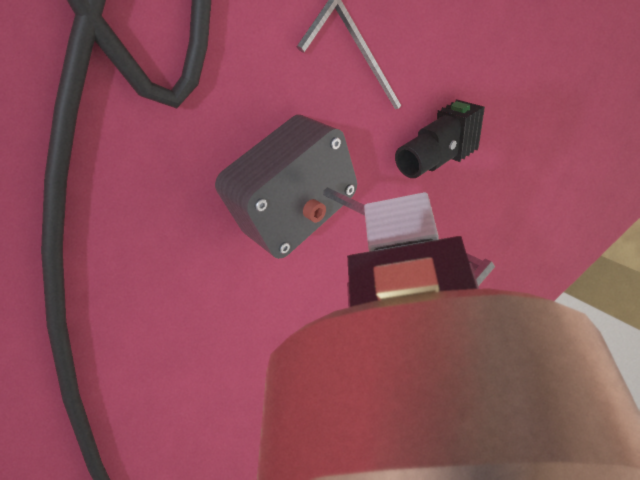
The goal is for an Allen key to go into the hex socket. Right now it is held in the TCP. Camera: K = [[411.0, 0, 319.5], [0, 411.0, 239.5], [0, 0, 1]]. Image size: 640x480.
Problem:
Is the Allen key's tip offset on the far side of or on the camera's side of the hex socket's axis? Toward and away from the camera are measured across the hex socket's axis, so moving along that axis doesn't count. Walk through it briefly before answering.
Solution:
Tip at (326, 191), hex socket at (318, 213)
Gap along the axis ≈ 3.1 mm
Pushed straight in, it lands at (320, 188)
Its miss has a component of 9.9 px towards the camera
Scale that way ≈ 1.7 px/mm
Offset = 9.9 / 1.7 = 5.8 mm
=> camera's side

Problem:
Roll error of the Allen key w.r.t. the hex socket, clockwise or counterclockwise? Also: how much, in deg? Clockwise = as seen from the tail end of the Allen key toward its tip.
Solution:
Can't tell exactly from this view: probably between 23° clockwise and 14° counterclockwise. A closer look or another angle would help.

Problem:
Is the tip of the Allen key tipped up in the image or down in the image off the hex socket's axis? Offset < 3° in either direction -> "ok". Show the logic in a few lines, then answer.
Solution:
Tip at (326, 191)
50 mm back along its center line: (437, 245)
If it were straight, that would be at (437, 252)
The difference has a component of 5.6 px up in the image
At about 3.39 px/mm, that's 5.6 / 3.39 = 1.7 mm
Its tail end leans asin(1.7 / 50) = 2° that way, so its tip points down in the image
=> ok

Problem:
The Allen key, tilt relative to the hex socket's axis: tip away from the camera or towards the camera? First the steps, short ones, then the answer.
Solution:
Tip at (326, 191)
50 mm back along its center line: (437, 245)
If it were straight, that would be at (437, 252)
The difference has a component of 3.2 px towards the camera
At about 1.41 px/mm, that's 3.2 / 1.41 = 2.3 mm
Its tail end leans asin(2.3 / 50) = 3° that way, so its tip points away from the camera
=> away

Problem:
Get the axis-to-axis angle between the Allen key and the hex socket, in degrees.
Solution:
3
